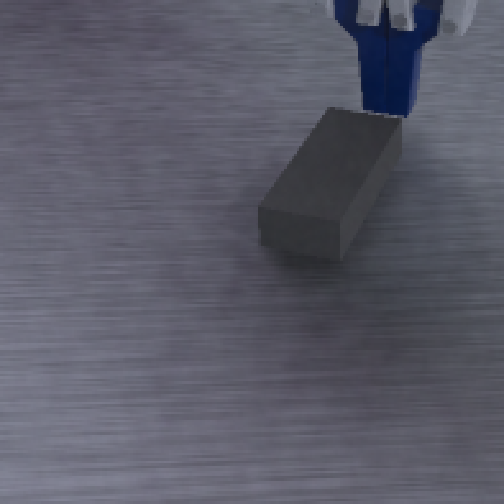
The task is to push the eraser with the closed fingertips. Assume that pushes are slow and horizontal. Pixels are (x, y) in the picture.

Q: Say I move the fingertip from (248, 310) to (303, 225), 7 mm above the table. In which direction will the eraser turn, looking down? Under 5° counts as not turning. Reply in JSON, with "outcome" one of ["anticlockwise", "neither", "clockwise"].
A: {"outcome": "neither"}
